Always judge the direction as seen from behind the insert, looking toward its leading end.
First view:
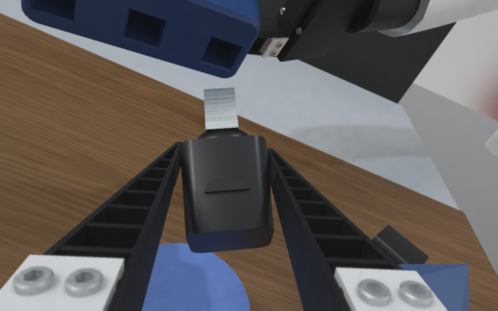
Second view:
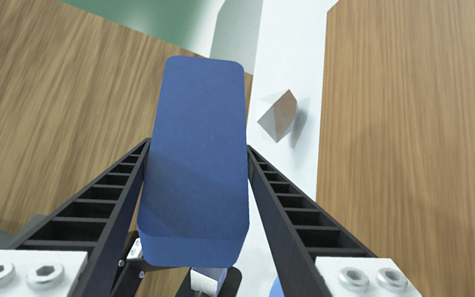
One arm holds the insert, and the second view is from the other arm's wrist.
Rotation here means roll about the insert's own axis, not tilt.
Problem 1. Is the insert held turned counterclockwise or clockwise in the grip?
counterclockwise
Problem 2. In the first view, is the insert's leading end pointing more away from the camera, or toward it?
away
